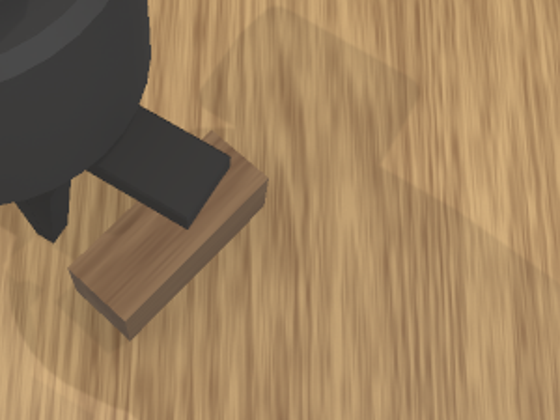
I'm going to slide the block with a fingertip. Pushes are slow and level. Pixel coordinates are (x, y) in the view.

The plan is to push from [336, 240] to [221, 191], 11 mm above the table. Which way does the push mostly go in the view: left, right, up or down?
left

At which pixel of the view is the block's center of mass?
[170, 235]

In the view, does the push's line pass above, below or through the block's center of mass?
Above it

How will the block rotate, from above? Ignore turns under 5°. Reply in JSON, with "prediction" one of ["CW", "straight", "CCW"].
{"prediction": "CCW"}
